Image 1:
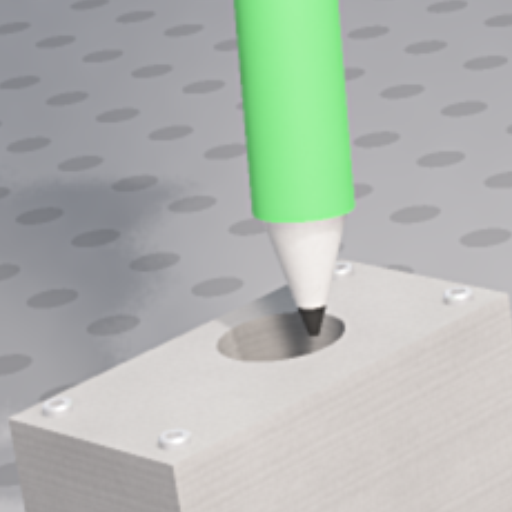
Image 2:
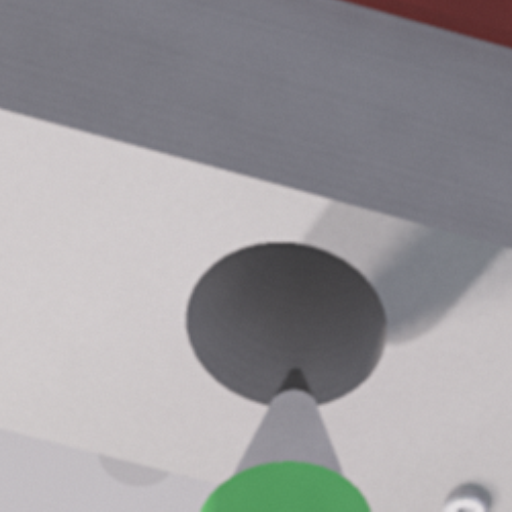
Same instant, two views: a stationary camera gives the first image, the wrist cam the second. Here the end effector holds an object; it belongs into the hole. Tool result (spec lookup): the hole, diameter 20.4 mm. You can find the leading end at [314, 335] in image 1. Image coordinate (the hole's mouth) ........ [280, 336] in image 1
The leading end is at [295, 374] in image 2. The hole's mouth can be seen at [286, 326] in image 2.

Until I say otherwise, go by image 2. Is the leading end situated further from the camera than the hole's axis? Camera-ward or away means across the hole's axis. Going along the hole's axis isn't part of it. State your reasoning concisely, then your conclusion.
Image 2: leading end at [295, 374], hole at [286, 326]
Image 1: leading end at [314, 335], hole at [280, 336]
Let g be the gap along the axis, d the offset away from image 2's camera, and s the offset to the right in image 2
s ≈ 2.0 mm
In image 2 it looks 4.2 mm out along the axis: 0.64 g + 0.77 d - 0.01 s = 4.2
In image 1 it looks -0.6 mm out along the axis: 0.94 g - 0.25 d + 0.25 s = -0.6
Solving: g = 0.2 mm, d = 5.3 mm
So: yes
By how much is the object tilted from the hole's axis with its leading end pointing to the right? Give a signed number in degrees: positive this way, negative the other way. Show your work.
Leading end at [295, 374]
10 mm back along its center line: [290, 447]
If it were straight, that would be at [279, 446]
The difference has a component of 11.5 px to the right
At about 10.45 px/mm, that's 11.5 / 10.45 = 1.1 mm
Its tail end leans asin(1.1 / 10) = 6° that way, so its leading end points to the left
So: -6
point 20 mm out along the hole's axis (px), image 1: [261, 216]
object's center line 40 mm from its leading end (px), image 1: [292, 83]
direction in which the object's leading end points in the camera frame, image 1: [0.09, 0.99, 0.15]
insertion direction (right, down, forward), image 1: [0.15, 0.96, 0.23]
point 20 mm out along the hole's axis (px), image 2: [249, 476]
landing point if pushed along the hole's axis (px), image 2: [296, 372]
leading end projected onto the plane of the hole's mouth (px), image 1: [314, 336]
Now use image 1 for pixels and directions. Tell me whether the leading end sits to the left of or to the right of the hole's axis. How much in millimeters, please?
right, 5.2 mm
